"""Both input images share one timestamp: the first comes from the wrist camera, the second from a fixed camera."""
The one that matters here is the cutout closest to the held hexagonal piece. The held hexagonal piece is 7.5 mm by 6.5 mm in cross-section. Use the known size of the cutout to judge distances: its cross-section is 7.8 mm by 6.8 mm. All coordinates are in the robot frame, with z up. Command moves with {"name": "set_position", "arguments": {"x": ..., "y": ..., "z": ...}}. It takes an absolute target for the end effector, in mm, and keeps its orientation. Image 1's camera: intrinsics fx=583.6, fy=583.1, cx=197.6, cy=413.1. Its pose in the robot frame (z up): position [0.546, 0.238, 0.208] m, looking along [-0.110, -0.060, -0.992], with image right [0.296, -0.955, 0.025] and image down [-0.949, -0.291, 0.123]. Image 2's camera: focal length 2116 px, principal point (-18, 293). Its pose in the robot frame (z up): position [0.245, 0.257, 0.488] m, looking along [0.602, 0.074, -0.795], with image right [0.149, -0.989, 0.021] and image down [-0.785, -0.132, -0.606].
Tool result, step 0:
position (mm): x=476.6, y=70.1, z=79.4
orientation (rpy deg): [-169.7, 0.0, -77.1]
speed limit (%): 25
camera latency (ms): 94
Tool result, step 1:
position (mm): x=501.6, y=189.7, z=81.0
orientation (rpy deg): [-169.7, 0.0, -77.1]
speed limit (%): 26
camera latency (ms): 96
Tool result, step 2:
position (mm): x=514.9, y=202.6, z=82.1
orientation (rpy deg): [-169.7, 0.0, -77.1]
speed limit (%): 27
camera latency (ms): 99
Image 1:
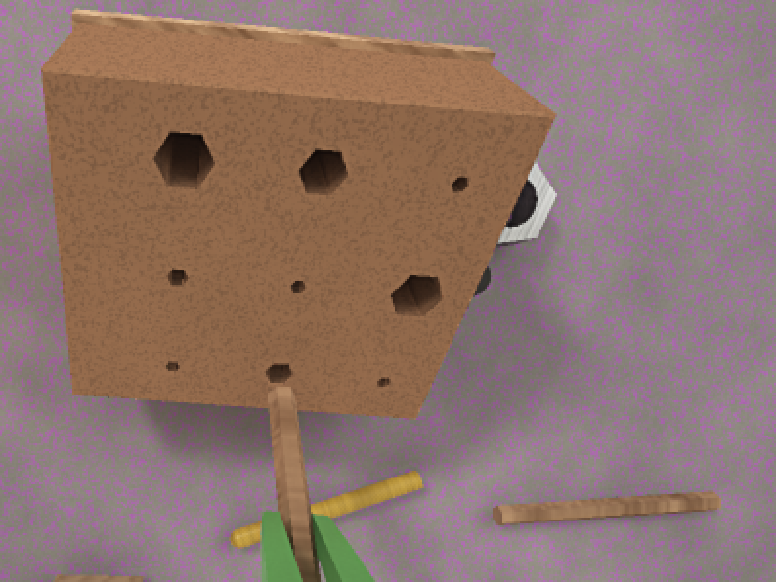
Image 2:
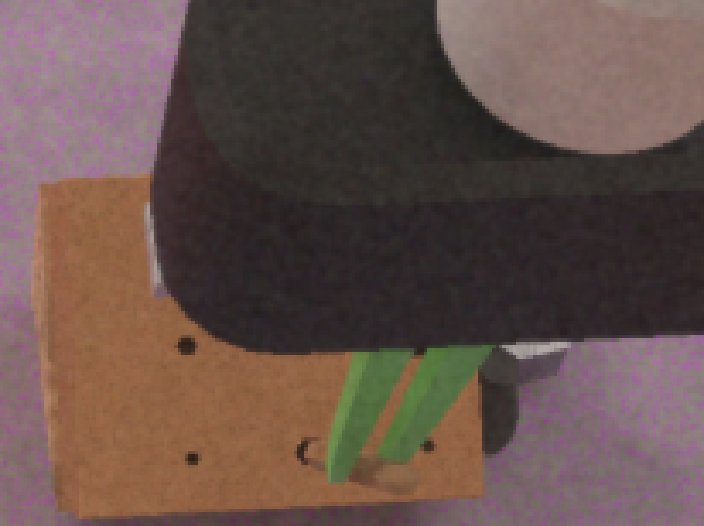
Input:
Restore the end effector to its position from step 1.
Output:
{"name": "set_position", "arguments": {"x": 501.6, "y": 189.7, "z": 81.0}}
